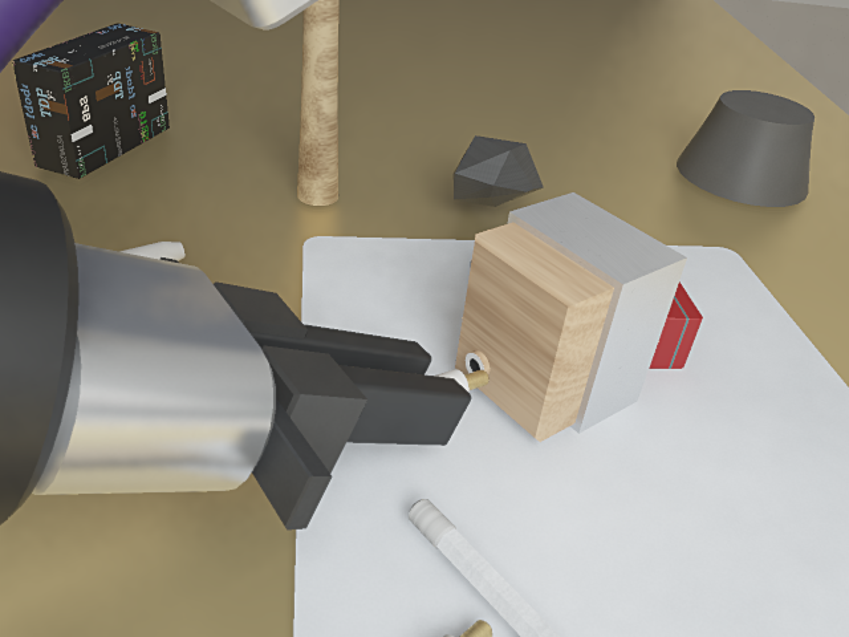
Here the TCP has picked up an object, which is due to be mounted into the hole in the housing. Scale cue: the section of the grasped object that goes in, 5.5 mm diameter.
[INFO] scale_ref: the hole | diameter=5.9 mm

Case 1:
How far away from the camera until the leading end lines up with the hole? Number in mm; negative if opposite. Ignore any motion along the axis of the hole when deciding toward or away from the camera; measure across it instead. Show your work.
Leading end at (485, 376), hole at (474, 366)
Gap along the axis ≈ 3.5 mm
Pushed straight in, it lands at (493, 373)
Its miss has a component of 13.9 px toward the camera
Scale that way ≈ 1.67 px/mm
Offset = 13.9 / 1.67 = 8.3 mm
Answer: 8.3

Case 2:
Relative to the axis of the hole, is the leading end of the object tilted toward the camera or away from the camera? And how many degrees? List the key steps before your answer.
Leading end at (485, 376)
10 mm back along its center line: (461, 384)
If it were straight, that would be at (462, 387)
The difference has a component of 0.2 px away from the camera
At about 1.65 px/mm, that's 0.2 / 1.65 = 0.1 mm
Its tail end leans asin(0.1 / 10) = 1° that way, so its leading end points toward the camera
Answer: toward, 1°
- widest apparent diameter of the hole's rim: 17 px
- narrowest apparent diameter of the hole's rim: 9 px
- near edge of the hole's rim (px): (479, 364)
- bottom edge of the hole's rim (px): (478, 374)
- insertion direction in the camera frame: [0.79, -0.30, 0.54]
